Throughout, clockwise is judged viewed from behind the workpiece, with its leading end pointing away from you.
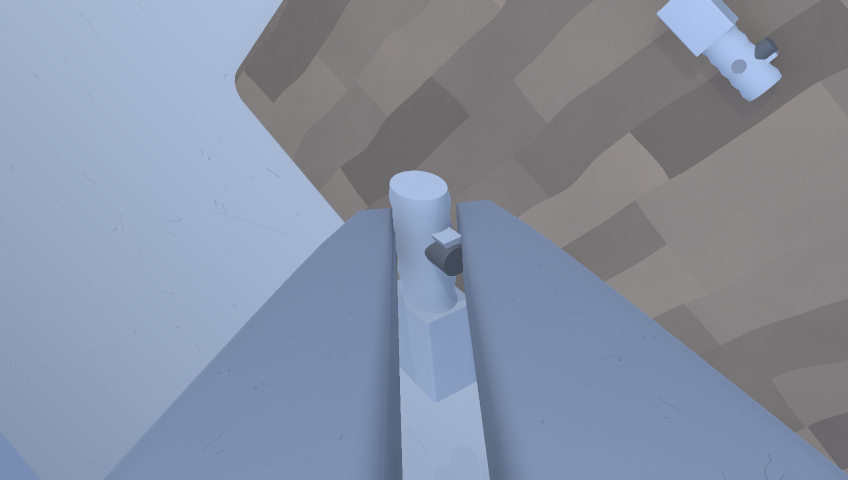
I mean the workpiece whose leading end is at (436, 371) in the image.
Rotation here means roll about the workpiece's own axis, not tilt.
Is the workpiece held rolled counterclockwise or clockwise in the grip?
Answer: Counterclockwise
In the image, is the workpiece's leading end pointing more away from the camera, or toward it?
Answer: Away
